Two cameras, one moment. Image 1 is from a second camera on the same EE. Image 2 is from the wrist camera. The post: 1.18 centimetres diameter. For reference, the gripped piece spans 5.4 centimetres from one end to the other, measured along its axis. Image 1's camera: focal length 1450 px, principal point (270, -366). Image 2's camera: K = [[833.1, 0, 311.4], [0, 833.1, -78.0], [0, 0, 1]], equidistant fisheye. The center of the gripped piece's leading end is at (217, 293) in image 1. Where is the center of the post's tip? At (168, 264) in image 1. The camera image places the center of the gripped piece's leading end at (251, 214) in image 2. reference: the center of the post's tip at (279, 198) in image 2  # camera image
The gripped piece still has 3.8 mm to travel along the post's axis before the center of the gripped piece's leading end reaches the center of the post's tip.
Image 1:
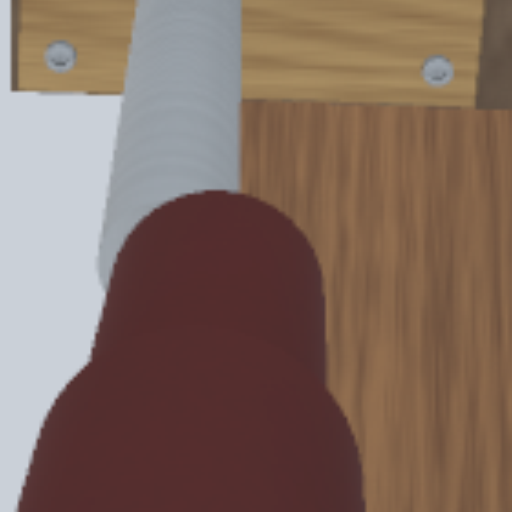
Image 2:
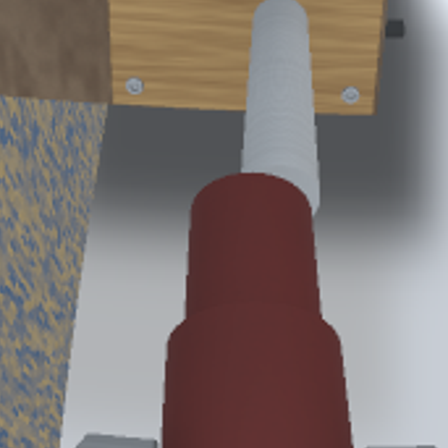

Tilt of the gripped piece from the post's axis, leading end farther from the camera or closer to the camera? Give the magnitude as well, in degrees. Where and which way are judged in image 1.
Farther, 9 degrees
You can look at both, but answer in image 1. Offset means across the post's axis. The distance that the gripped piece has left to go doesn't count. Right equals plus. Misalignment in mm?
4.1 mm
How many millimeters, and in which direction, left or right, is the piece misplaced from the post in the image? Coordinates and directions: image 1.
4.1 mm, right
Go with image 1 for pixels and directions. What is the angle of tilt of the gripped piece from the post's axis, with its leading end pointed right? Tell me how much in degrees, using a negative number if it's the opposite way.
3
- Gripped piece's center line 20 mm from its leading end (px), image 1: (200, 446)
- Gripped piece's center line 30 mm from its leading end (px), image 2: (255, 391)
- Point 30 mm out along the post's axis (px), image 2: (280, 343)
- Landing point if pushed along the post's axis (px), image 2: (251, 198)
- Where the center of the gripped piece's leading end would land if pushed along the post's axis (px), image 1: (218, 263)
